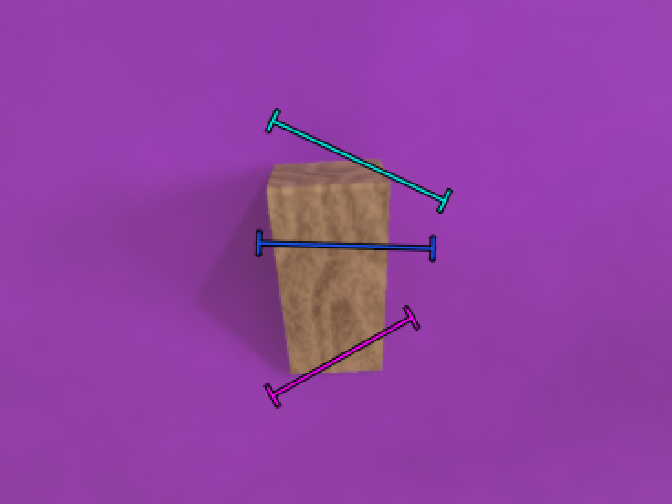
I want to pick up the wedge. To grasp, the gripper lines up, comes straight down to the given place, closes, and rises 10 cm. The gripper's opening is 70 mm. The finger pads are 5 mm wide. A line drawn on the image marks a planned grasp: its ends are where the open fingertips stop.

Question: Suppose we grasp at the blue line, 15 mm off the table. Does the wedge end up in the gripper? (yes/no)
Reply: yes
